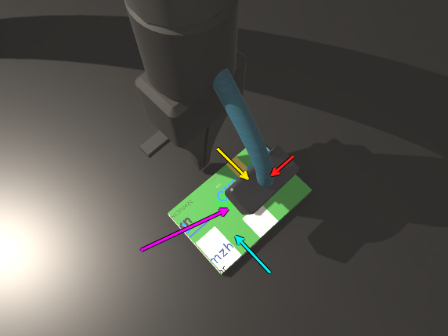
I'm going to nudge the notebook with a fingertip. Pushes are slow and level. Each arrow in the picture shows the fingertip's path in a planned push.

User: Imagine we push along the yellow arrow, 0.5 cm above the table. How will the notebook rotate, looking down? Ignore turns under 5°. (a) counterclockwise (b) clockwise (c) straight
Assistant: b
